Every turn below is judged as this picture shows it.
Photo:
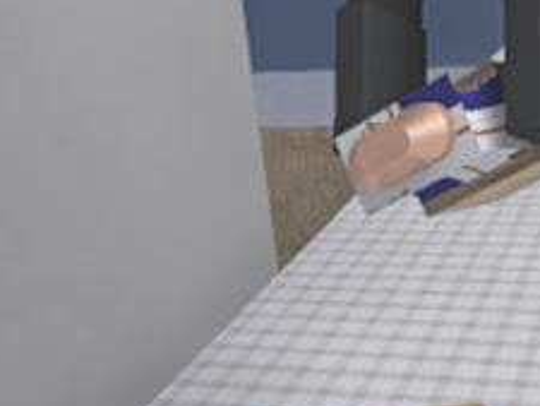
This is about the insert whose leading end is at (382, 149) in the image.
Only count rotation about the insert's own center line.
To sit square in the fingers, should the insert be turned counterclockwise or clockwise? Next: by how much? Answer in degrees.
clockwise, 19°
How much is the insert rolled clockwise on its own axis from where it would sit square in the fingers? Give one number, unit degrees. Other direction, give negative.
-19
